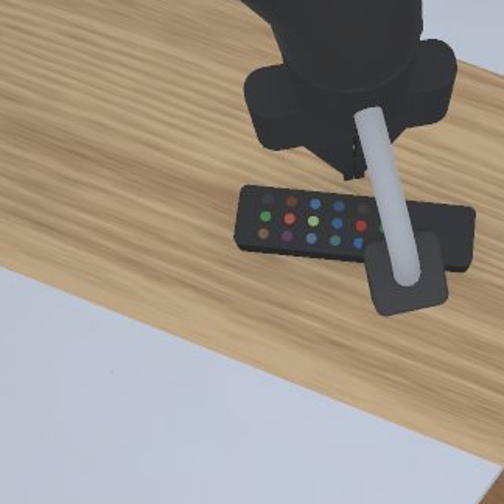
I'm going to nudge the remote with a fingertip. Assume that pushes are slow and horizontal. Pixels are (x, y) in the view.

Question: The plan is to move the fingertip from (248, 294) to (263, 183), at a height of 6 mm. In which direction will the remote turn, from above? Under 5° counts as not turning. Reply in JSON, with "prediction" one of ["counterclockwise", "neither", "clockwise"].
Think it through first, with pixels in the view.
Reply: In the view, it goes mostly up.
The center of mass is at (355, 228).
The push's line passes left of the center of mass.
Pushing up, left of the center of mass, turns it clockwise.
Answer: {"prediction": "clockwise"}
